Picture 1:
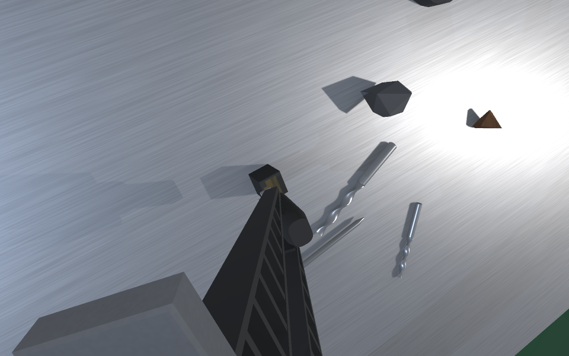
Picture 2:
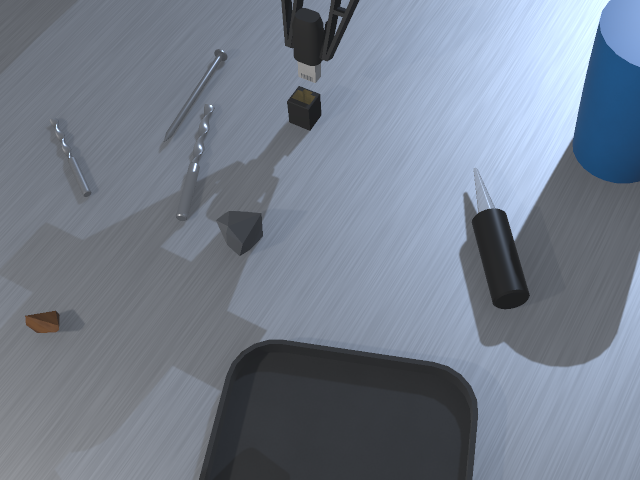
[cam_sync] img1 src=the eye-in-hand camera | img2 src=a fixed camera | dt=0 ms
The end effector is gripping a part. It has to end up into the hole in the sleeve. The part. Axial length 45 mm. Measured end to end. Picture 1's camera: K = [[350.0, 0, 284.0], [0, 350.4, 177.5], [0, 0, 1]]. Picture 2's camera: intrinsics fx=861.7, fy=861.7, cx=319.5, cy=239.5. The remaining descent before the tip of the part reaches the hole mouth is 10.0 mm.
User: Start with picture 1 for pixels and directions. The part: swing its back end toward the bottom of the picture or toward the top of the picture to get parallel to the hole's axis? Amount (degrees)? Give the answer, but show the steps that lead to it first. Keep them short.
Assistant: Tip at (268, 198)
30 mm back along its center line: (288, 219)
If it were straight, that would be at (291, 217)
The difference has a component of 1.7 px toward the bottom of the picture
At about 1.94 px/mm, that's 1.7 / 1.94 = 0.9 mm
Its back end leans asin(0.9 / 30) = 2° that way, so its tip points toward the top of the picture
=> 2° up
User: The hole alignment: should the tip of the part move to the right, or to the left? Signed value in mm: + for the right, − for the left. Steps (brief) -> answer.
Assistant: Tip at (268, 198), hole at (274, 187)
Gap along the axis ≈ 10.0 mm
Pushed straight in, it lands at (262, 193)
Its miss has a component of 11.8 px to the left
Scale that way ≈ 1.61 px/mm
Offset = 11.8 / 1.61 = 7.3 mm
=> 7.3
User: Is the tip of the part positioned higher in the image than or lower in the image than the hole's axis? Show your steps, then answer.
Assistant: Tip at (268, 198), hole at (274, 187)
Gap along the axis ≈ 10.0 mm
Pushed straight in, it lands at (262, 193)
Its miss has a component of 4.1 px toward the bottom of the picture
Scale that way ≈ 1.63 px/mm
Offset = 4.1 / 1.63 = 2.5 mm
=> lower
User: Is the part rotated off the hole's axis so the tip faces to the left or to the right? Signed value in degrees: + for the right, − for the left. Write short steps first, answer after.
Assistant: Tip at (268, 198)
30 mm back along its center line: (288, 219)
If it were straight, that would be at (291, 217)
The difference has a component of 3.3 px to the left
At about 1.92 px/mm, that's 3.3 / 1.92 = 1.7 mm
Its back end leans asin(1.7 / 30) = 3° that way, so its tip points to the right
=> 3
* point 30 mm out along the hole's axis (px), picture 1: (296, 203)
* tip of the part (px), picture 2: (309, 76)
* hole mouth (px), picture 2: (303, 97)
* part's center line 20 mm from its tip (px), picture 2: (308, 50)
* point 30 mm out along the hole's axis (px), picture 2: (300, 60)
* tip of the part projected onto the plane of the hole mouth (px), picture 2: (310, 88)
